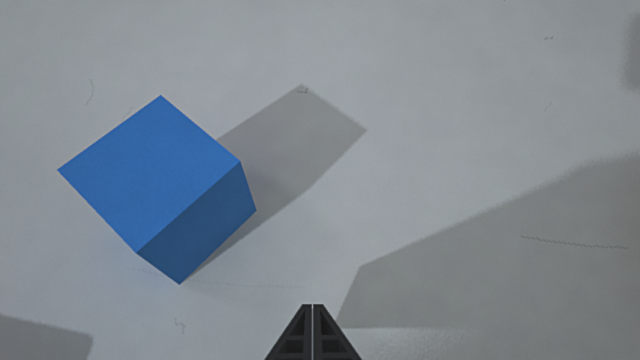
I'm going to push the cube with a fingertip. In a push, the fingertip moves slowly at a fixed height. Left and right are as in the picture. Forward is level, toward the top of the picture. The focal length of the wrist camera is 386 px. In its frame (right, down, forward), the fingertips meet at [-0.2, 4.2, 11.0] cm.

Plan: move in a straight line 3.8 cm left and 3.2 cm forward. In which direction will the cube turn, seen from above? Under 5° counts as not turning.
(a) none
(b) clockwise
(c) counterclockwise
a

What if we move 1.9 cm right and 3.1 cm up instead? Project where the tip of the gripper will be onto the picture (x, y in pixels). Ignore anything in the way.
[398, 310]
